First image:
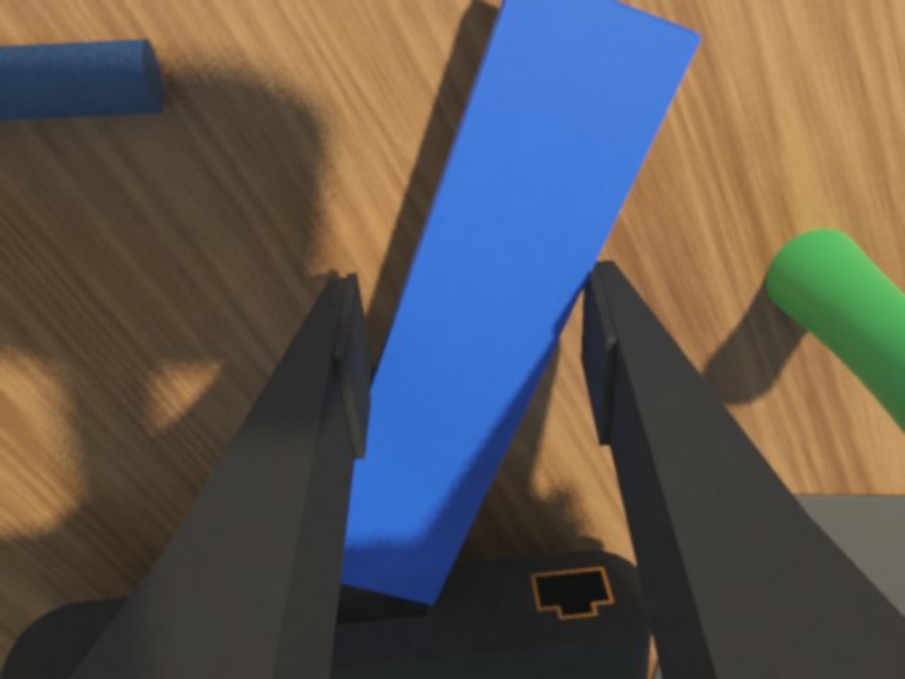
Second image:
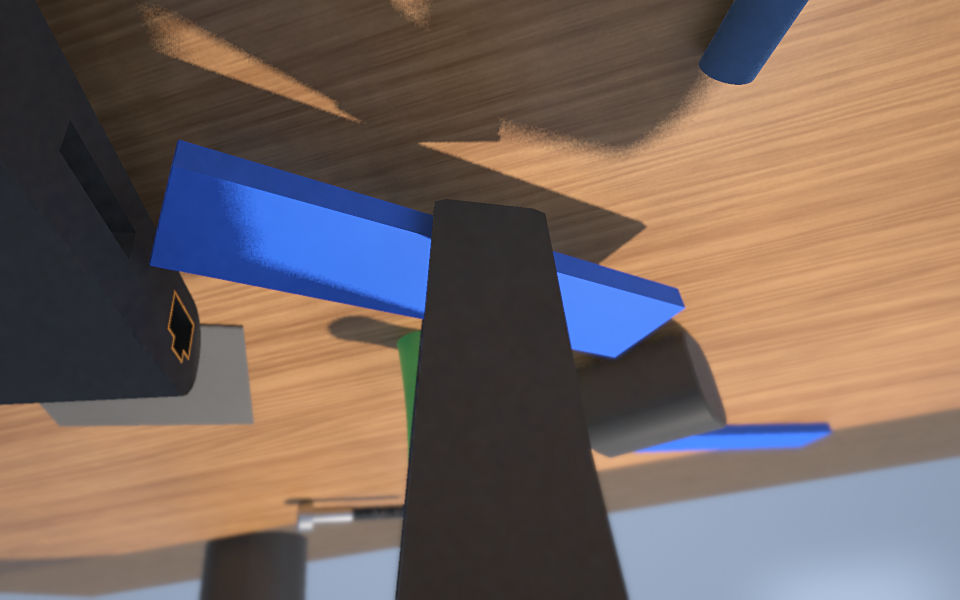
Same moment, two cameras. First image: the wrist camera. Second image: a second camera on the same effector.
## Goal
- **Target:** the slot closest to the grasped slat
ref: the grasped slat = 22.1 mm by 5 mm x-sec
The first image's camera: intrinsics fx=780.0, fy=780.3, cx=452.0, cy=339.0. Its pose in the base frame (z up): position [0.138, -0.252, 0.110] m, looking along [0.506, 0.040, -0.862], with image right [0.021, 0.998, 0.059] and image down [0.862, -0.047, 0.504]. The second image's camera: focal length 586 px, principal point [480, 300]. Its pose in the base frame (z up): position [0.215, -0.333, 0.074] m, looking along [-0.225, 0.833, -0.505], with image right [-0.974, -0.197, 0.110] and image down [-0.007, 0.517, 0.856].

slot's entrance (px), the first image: [362, 609]
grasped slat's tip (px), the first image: [371, 579]
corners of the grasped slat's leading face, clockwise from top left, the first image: [310, 553], [433, 583], [432, 605], [306, 575]
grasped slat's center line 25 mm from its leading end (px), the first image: [416, 470]
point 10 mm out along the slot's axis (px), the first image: [354, 569]
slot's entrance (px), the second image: [102, 197]
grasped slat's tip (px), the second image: [162, 206]
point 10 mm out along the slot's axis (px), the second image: [182, 197]
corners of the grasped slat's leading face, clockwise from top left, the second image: [177, 139], [171, 165], [148, 265], [154, 240]
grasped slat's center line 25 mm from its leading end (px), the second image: [333, 248]
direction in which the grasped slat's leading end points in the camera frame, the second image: [-0.85, -0.19, -0.49]
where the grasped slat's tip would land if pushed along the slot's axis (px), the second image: [110, 206]
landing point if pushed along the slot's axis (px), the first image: [376, 606]

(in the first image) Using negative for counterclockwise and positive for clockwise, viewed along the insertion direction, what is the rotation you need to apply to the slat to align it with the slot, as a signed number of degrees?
-3°

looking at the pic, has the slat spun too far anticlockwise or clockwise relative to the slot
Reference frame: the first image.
clockwise

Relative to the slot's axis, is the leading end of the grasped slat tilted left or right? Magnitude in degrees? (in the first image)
23° left

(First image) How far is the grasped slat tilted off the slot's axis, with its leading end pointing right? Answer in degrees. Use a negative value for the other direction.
-23

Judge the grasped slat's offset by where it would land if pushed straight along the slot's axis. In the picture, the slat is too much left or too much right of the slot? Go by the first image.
Too much right

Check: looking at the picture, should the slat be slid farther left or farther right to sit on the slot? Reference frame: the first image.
Farther left
